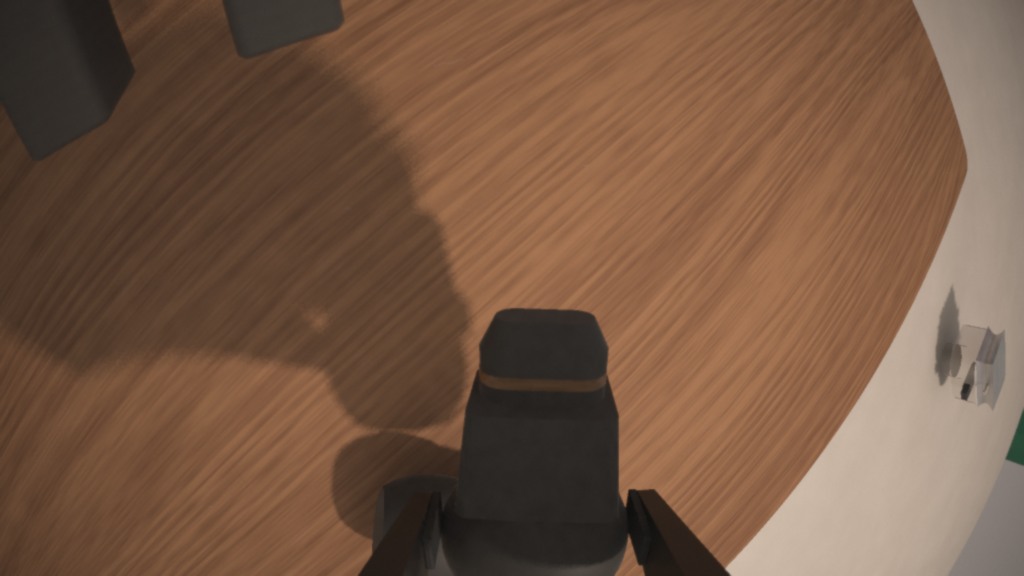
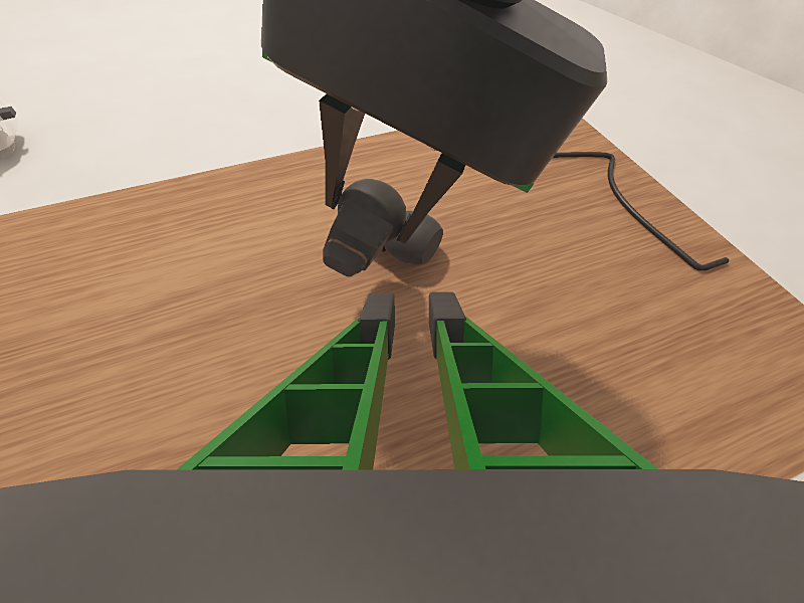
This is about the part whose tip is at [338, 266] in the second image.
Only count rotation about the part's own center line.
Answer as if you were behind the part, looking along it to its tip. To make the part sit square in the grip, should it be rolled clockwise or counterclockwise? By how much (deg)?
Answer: 3° clockwise
